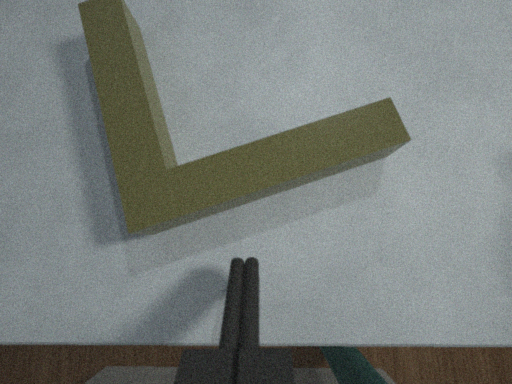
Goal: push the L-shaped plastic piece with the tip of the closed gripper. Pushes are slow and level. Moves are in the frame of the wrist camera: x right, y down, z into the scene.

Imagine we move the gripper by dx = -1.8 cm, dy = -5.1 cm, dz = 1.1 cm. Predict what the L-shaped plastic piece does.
It slides along with almost no turn.
